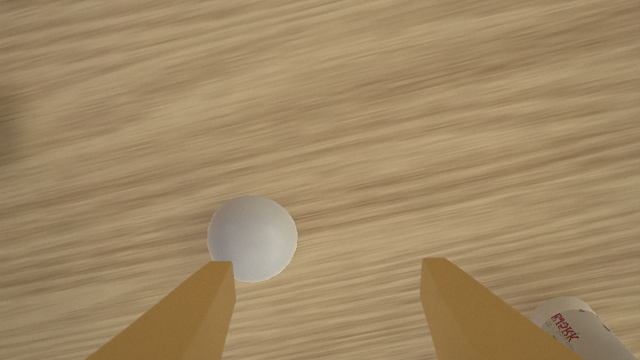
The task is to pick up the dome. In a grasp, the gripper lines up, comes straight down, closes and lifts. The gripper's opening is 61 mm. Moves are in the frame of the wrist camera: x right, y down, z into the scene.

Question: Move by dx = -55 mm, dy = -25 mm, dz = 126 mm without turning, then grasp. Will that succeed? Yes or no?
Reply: No

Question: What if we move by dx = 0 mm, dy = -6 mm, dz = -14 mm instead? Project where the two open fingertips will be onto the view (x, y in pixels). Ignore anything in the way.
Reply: [225, 270] and [431, 267]

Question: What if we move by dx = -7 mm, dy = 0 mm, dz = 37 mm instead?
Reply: [235, 259] and [384, 257]
